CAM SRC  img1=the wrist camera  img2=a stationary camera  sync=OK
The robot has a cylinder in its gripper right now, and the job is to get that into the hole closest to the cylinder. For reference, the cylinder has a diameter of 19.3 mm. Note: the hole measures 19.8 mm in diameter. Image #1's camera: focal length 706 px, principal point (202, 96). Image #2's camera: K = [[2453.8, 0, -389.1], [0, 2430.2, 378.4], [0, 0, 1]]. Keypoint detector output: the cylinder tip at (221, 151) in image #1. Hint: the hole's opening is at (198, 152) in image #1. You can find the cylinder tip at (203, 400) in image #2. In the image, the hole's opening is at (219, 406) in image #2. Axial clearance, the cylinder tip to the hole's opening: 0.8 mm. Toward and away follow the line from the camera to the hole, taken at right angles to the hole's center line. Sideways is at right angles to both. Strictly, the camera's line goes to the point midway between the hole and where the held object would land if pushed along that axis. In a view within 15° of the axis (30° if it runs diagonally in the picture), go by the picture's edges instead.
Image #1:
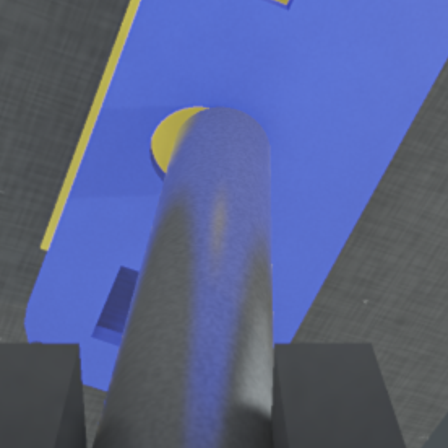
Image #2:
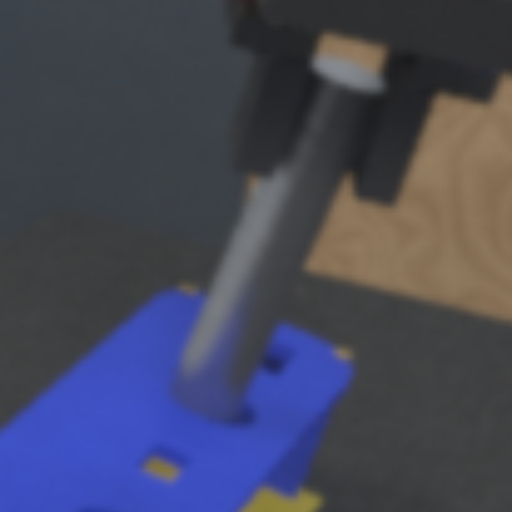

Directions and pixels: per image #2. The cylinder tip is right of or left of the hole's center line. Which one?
Left
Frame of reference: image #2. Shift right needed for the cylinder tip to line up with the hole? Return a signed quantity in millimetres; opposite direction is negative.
4.4
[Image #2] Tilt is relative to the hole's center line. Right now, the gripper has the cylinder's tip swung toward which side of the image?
Left
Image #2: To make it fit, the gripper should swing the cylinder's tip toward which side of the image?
Right
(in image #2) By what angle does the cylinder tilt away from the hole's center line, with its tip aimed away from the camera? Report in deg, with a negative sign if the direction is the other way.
-1
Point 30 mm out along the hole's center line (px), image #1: (194, 234)
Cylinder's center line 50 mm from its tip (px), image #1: (200, 320)
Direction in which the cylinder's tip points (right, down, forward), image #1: [0.08, -0.38, 0.92]
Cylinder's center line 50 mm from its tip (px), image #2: (276, 234)
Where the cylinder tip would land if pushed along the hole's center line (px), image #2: (202, 402)
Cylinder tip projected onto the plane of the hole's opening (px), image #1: (221, 150)
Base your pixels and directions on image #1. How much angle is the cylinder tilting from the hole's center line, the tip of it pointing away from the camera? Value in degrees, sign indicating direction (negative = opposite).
-1
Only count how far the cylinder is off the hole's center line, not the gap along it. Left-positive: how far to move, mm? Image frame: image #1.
4.6 mm
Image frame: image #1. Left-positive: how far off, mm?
-4.6 mm
